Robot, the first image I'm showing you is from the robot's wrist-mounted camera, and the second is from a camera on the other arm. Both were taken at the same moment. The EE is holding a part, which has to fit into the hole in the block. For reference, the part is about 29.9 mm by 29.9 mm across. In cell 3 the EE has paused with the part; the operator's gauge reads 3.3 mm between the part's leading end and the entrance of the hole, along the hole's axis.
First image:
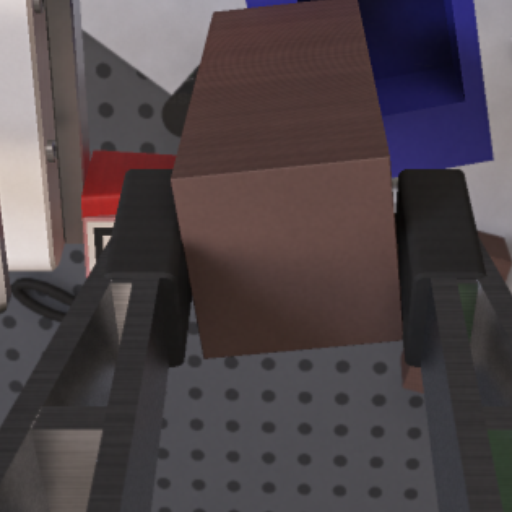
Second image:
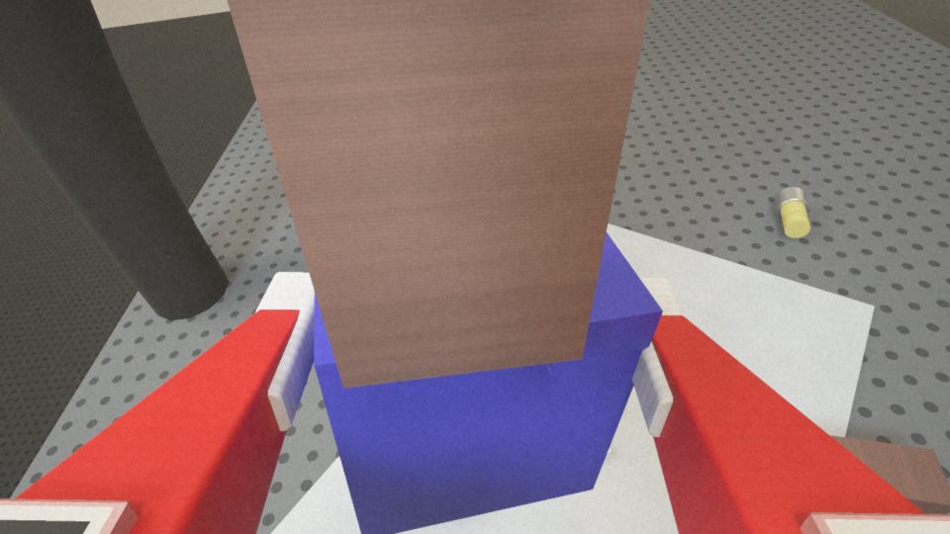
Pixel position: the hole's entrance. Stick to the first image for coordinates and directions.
[382, 48]
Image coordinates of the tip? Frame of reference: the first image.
[292, 71]
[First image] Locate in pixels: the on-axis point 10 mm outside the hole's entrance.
[386, 65]
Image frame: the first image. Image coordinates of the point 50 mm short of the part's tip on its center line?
[292, 171]
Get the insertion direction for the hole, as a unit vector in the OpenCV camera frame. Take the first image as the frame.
[0.01, -0.48, 0.88]
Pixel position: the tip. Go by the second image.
[452, 293]
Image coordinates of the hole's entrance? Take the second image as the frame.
[429, 232]
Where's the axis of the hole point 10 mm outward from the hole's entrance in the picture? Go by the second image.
[428, 184]
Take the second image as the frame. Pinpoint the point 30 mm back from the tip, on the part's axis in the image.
[440, 90]
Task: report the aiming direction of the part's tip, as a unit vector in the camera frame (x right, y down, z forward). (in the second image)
[0.02, 0.76, 0.65]
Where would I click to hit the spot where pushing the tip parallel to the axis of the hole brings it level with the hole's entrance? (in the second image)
[452, 309]
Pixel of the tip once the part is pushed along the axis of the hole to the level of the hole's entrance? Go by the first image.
[292, 66]
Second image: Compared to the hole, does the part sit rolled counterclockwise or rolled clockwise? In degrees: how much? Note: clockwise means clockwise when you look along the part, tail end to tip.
Clockwise, 5°
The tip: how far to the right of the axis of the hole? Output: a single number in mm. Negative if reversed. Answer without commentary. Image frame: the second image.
3
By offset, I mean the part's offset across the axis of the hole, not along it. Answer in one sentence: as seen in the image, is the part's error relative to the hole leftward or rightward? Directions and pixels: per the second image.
Its error is rightward.
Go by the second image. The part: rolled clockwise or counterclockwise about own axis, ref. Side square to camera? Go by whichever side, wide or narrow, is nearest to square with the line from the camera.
Counterclockwise
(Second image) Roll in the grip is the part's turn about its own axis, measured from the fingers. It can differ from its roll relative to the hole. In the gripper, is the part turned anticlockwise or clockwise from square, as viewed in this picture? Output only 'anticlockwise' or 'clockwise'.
anticlockwise
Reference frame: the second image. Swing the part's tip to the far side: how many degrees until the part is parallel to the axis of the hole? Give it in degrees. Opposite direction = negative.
1
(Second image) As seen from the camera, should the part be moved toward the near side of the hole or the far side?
far
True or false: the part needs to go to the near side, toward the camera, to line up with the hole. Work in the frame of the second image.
False
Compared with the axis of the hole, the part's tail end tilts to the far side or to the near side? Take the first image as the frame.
Near side
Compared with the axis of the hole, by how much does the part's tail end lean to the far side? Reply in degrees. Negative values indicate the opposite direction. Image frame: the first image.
-3
